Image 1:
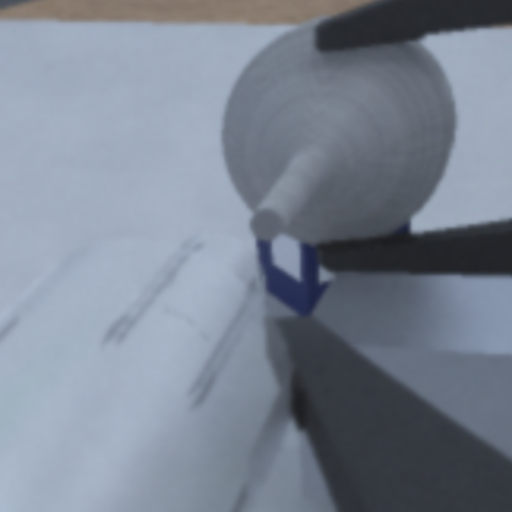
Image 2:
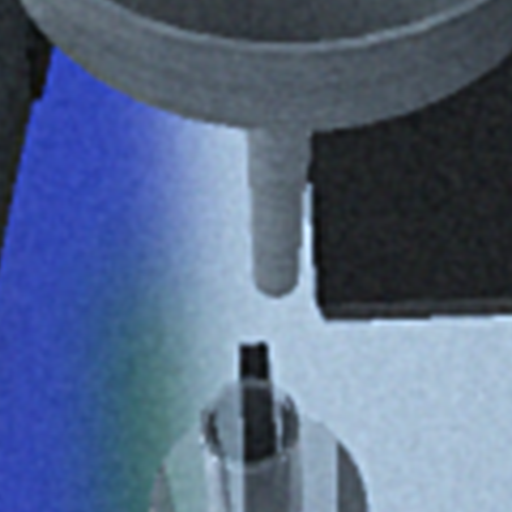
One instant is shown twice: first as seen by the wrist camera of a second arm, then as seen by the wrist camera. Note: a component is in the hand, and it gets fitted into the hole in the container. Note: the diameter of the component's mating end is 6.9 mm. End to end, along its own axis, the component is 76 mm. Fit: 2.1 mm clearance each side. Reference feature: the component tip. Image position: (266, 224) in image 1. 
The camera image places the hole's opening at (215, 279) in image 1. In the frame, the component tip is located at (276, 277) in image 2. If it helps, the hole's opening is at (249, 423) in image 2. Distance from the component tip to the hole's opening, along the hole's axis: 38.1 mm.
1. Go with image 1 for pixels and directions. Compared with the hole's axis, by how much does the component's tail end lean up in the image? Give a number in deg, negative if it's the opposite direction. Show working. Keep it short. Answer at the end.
Tip at (266, 224)
50 mm back along its center line: (319, 155)
If it were straight, that would be at (319, 145)
The difference has a component of 9.6 px down in the image
At about 4.92 px/mm, that's 9.6 / 4.92 = 2.0 mm
Its tail end leans asin(2.0 / 50) = 2° that way, so its tip points up in the image
Final answer: -2
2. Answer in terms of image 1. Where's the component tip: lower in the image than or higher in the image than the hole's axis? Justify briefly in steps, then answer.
Tip at (266, 224), hole at (215, 279)
Gap along the axis ≈ 38.1 mm
Pushed straight in, it lands at (207, 312)
Its miss has a component of 34.1 px down in the image
Scale that way ≈ 6.76 px/mm
Offset = 34.1 / 6.76 = 5.0 mm
Final answer: lower
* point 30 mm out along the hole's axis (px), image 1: (263, 211)
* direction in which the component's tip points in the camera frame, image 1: [-0.38, 0.40, -0.84]
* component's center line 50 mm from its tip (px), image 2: (280, 14)
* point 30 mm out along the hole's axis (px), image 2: (238, 321)
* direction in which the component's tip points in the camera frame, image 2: [0.04, 0.63, 0.77]
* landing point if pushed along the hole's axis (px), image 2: (284, 412)
